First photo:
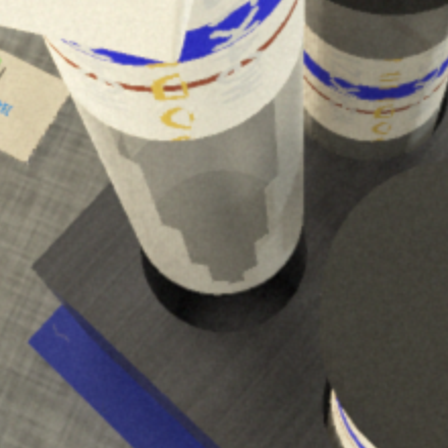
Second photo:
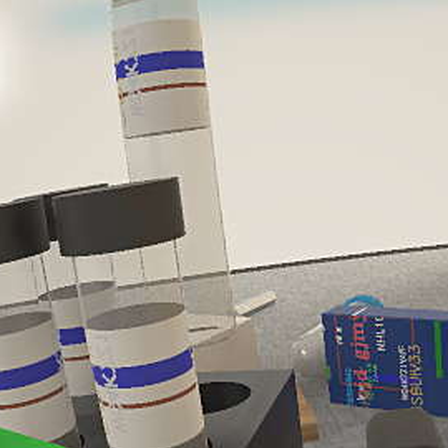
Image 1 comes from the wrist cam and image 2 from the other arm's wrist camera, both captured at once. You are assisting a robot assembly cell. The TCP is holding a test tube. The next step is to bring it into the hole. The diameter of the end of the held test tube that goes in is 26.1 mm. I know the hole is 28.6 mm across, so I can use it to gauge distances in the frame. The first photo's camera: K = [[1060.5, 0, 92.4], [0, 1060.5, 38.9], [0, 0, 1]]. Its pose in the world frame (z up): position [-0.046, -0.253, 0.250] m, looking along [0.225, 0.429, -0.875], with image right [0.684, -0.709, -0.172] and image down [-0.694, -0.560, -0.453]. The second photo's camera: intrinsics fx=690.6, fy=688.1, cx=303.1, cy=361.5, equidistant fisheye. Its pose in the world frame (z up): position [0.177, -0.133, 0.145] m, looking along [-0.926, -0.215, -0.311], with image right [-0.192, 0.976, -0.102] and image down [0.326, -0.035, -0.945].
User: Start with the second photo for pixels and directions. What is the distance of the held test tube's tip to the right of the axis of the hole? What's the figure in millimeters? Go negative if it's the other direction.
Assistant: -1
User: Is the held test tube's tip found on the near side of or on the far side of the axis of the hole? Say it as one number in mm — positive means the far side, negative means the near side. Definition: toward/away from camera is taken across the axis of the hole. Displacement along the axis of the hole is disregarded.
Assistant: 0
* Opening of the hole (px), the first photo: [222, 248]
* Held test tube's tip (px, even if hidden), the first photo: [218, 212]
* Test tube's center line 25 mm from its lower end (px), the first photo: [205, 154]
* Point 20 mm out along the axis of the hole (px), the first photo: [214, 212]
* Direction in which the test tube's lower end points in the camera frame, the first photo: [0.17, 0.45, 0.87]
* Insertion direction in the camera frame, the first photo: [0.17, 0.45, 0.87]
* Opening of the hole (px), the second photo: [206, 397]
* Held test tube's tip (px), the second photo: [195, 337]
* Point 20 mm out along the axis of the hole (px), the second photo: [197, 337]
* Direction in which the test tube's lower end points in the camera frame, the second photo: [0.10, 0.94, 0.31]
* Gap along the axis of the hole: 20 mm
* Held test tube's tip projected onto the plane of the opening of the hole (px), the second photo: [205, 397]
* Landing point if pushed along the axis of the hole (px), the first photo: [226, 248]
